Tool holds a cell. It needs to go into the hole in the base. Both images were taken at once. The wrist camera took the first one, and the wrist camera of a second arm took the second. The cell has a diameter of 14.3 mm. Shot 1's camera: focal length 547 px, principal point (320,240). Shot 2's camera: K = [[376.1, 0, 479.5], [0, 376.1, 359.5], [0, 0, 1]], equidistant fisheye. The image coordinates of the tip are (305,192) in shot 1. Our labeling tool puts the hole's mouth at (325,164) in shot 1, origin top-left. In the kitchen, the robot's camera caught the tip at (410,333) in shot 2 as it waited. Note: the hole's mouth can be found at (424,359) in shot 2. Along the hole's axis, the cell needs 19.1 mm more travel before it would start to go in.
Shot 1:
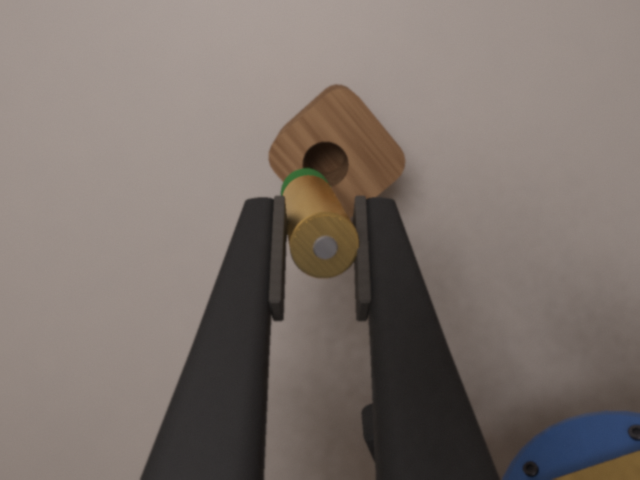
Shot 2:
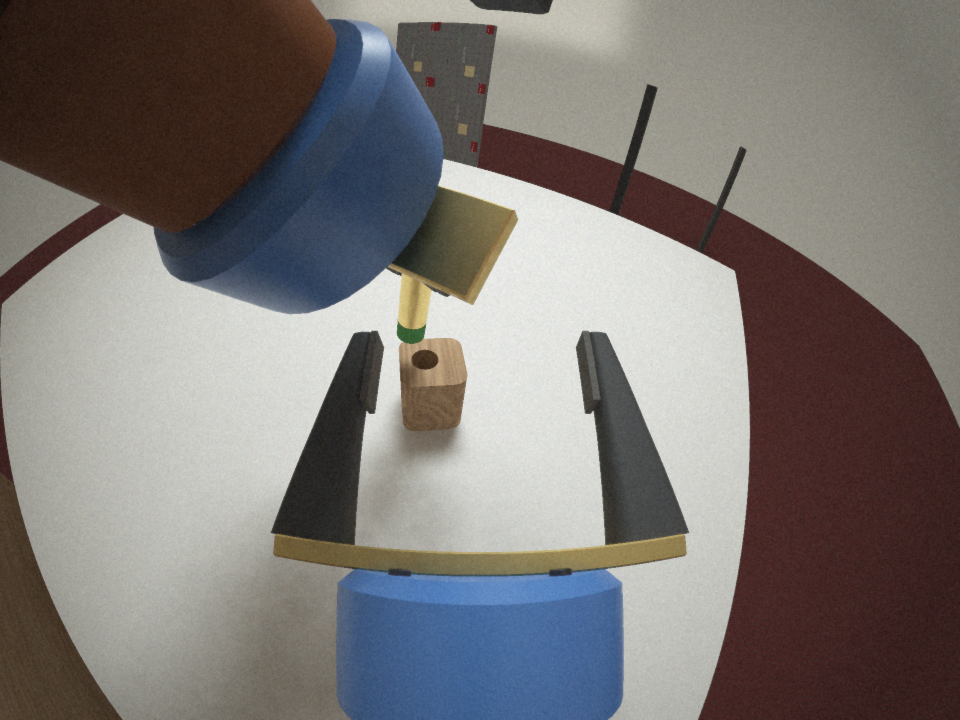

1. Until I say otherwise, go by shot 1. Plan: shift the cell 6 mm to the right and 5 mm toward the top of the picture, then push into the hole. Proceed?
No. Swing the cell's back end 6 degrees to the left, pivoting on its tip. Then make that move, and push it straight in.
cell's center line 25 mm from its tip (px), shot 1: (313,214)
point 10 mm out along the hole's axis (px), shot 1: (325,170)
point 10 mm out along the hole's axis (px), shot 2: (425,346)
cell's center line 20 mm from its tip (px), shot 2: (414,304)
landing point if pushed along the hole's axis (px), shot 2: (410,359)
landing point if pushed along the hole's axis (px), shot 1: (306,179)
